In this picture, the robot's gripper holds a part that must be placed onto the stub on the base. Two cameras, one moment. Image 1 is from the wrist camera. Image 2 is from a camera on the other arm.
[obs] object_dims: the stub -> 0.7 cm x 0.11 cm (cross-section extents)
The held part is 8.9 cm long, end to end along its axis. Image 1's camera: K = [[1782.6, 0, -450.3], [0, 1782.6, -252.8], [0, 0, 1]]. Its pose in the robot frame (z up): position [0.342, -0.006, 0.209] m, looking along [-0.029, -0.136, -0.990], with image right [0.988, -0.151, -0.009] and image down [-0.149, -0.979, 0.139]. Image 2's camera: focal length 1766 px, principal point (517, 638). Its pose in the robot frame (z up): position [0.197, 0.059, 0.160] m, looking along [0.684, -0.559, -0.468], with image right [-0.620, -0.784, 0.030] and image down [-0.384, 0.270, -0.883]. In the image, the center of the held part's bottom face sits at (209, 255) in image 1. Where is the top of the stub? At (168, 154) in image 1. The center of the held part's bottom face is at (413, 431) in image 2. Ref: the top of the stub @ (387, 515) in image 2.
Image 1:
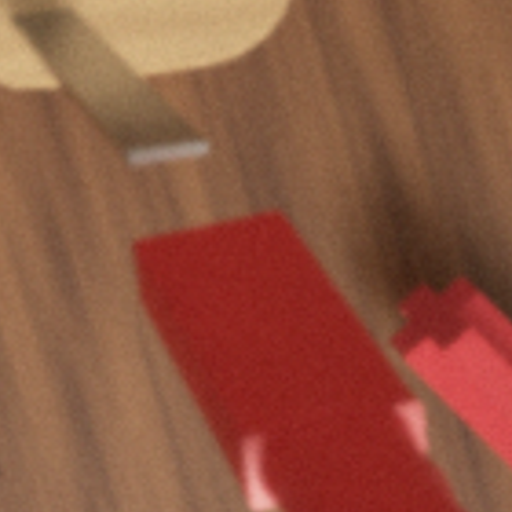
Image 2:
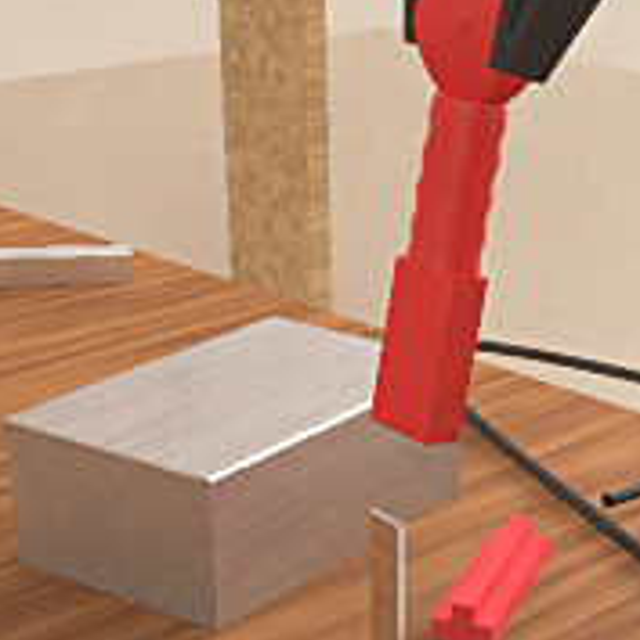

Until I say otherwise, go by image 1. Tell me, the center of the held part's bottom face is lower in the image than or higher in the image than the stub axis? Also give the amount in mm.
lower, 3.9 mm

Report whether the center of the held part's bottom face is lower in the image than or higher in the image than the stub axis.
lower

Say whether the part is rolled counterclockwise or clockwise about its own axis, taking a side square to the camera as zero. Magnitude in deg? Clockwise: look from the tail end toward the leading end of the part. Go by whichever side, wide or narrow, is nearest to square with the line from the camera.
clockwise, 20°

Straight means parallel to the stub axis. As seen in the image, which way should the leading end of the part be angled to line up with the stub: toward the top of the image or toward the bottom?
bottom

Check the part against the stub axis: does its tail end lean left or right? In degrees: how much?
right, 2°

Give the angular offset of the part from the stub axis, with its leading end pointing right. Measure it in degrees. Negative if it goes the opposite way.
-2

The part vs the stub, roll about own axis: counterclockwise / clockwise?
counterclockwise

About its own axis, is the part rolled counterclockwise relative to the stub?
yes

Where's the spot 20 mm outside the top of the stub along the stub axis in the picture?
(255, 249)

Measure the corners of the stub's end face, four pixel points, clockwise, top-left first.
(127, 153), (207, 142), (208, 154), (129, 166)

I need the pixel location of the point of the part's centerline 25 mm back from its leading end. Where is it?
(347, 476)

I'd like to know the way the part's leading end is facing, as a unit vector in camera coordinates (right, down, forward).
[-0.03, -0.33, 0.94]

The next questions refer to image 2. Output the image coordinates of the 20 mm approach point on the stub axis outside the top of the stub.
(386, 381)

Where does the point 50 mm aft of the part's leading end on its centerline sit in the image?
(477, 61)

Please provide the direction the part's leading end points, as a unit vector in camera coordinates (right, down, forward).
[-0.18, 0.92, 0.34]

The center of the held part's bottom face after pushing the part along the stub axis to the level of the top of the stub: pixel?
(413, 512)

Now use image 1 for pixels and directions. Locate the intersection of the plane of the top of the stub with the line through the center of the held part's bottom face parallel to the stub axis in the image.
(160, 196)
